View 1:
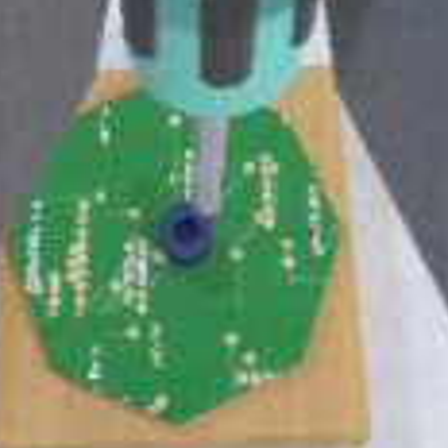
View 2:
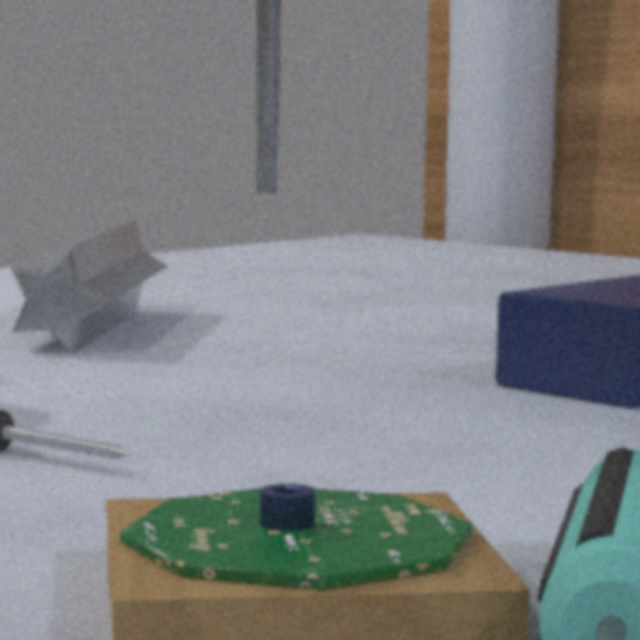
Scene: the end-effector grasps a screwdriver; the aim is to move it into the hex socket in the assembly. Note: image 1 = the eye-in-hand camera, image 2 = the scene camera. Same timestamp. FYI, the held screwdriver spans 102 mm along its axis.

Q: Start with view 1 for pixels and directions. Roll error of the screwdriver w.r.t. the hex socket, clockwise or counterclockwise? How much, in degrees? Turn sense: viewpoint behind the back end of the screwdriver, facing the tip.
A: Hard to tell from this view: somewhere between 15 degrees clockwise and 23 degrees counterclockwise. A closer look or another angle would help.
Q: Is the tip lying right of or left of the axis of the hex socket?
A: right
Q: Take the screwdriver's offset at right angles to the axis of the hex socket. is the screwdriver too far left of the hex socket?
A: no
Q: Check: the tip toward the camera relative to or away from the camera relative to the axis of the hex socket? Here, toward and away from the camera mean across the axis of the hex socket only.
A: toward
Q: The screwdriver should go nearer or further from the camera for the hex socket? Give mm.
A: Further, 9.7 mm.
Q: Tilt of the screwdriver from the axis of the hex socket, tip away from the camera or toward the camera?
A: toward
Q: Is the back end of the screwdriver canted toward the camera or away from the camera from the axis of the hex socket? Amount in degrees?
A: 8 degrees away
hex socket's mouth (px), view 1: (185,229)
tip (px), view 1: (207,203)
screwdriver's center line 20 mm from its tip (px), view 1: (210,118)
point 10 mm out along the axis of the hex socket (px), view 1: (186,207)
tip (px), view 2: (266,192)
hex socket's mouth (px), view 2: (287,489)
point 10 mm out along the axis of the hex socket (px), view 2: (288,422)
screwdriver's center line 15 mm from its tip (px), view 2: (267,87)
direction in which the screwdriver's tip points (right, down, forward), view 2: [0.00, 0.93, 0.38]
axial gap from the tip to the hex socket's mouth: 41.9 mm
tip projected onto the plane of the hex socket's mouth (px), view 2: (265,474)
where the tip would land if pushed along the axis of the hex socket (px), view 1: (202,298)
